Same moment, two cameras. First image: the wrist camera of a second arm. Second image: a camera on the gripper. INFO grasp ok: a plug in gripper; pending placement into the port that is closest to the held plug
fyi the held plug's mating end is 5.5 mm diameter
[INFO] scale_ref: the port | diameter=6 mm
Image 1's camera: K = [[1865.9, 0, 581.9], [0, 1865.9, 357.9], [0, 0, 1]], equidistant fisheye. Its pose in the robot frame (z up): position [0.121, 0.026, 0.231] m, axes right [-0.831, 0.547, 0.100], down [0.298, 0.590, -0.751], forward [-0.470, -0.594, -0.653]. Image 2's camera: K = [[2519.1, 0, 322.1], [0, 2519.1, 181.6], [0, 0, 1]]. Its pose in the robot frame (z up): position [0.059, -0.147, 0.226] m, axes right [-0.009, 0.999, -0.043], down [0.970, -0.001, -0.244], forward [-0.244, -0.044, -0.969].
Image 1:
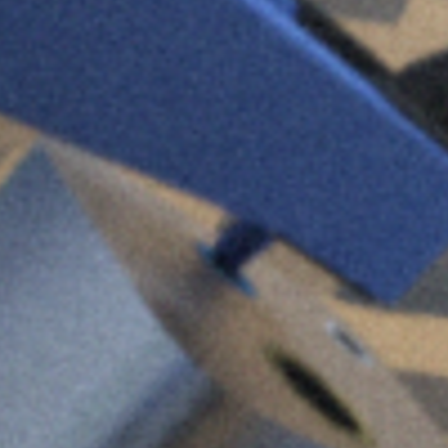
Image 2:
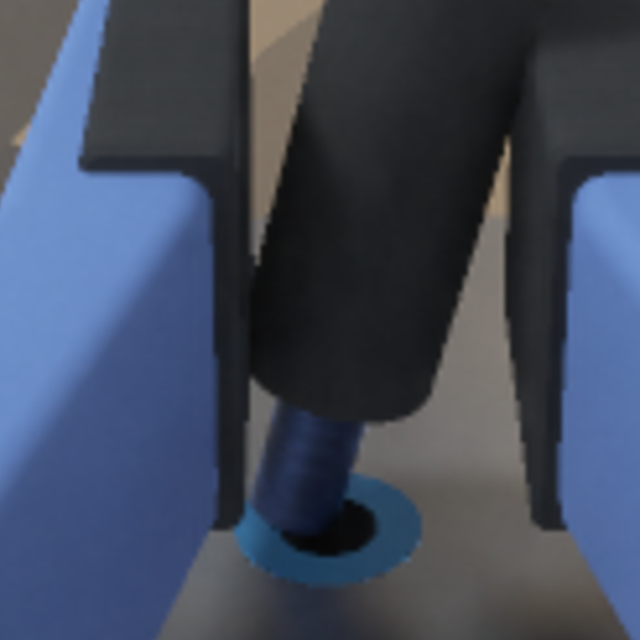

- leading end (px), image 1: (223,257)
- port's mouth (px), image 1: (226,269)
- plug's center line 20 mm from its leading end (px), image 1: (337,170)
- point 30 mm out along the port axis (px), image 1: (376,102)
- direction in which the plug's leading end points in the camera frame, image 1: [-0.80, 0.55, 0.23]
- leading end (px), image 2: (291,516)
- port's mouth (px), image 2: (328,526)
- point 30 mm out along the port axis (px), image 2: (321,77)
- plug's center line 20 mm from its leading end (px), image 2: (371,232)
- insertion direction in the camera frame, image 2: [0.01, 0.88, 0.48]
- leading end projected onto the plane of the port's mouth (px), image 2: (291,525)
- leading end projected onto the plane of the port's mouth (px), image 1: (220,260)
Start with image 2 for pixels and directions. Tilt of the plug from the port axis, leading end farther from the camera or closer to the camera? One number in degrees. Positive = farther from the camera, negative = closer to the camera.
-1
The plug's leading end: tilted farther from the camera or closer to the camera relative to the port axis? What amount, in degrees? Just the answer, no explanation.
1° closer
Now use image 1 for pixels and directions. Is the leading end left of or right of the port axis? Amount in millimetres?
1.4 mm left
